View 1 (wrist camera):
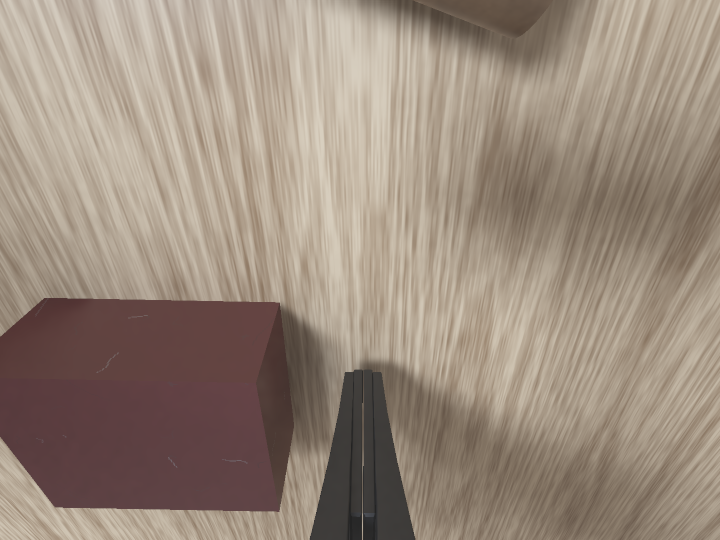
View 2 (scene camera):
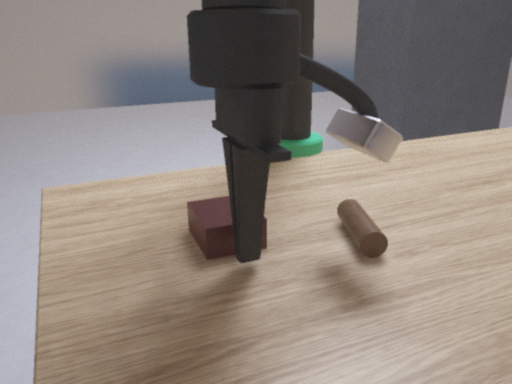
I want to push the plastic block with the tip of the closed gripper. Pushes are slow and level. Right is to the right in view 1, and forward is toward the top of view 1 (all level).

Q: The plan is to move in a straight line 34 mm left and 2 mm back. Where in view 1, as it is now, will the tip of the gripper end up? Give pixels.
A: (244, 391)

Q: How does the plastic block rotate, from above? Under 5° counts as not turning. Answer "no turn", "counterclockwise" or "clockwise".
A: no turn
